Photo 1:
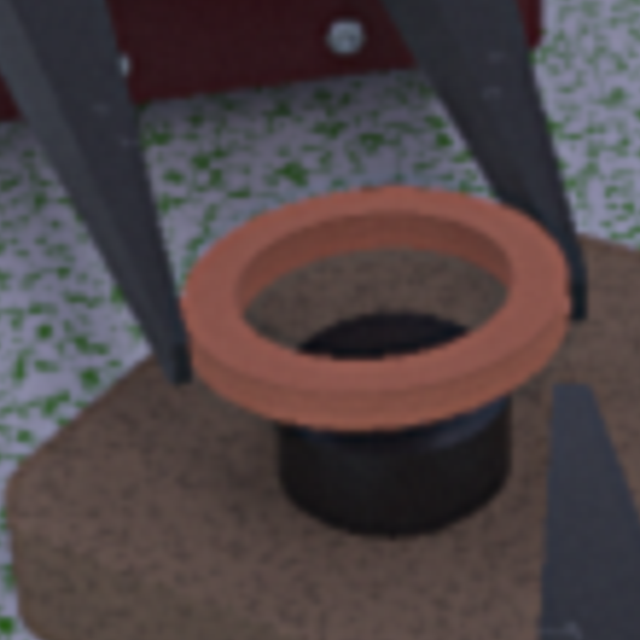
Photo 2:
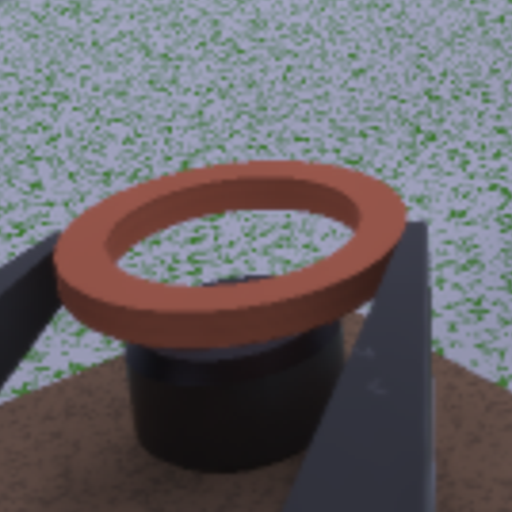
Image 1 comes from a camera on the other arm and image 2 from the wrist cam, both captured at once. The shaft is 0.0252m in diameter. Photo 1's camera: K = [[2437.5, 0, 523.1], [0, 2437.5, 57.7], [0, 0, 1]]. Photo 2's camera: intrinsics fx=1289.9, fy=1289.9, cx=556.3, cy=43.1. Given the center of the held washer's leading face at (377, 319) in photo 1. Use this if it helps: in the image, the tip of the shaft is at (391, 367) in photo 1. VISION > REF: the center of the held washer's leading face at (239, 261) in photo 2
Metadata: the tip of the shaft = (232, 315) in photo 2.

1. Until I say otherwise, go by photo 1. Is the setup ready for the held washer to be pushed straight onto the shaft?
Yes. It's lined up and straight, so push it straight on.
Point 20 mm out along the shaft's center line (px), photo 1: (385, 204)
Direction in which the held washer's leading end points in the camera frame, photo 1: [0.04, 0.89, 0.45]
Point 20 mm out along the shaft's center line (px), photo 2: (213, 155)
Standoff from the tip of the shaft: 6.6 mm
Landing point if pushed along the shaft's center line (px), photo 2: (245, 312)
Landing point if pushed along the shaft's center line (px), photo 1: (380, 372)
